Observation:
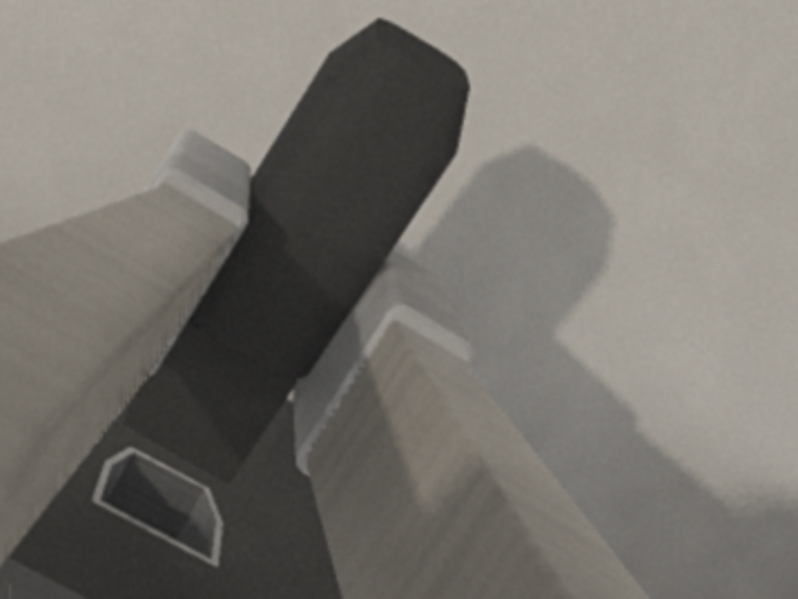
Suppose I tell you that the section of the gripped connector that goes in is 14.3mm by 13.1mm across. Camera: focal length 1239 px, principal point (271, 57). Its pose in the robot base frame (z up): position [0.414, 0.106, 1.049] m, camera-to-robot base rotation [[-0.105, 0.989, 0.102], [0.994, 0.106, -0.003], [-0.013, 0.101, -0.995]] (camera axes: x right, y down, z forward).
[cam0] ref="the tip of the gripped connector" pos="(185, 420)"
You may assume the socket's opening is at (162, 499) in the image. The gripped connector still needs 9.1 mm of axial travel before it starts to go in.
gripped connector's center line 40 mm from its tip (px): (372, 130)
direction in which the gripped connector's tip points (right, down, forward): [-0.50, 0.83, 0.25]
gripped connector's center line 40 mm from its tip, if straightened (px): (359, 110)
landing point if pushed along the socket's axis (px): (147, 488)
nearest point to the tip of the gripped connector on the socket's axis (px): (201, 430)
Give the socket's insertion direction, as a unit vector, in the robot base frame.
[0.92, -0.39, 0.00]
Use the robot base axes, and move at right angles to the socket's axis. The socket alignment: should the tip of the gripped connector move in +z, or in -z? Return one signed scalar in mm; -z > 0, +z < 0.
-0.6
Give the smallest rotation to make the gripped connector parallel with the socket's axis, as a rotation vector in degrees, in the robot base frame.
[-4, -9, 2]
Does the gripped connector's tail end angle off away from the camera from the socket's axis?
no
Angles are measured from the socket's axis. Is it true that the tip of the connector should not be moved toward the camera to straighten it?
No
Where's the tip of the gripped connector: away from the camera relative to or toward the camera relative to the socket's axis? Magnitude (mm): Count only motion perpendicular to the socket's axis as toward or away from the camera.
away, 0.4 mm
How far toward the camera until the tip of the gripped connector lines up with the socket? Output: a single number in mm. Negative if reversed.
0.4
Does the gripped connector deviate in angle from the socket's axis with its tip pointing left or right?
left
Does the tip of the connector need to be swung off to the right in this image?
Yes.
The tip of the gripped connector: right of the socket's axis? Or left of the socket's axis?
left
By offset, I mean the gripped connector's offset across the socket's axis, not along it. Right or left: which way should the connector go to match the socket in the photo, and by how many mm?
Right, 2.1 mm
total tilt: 9.5°
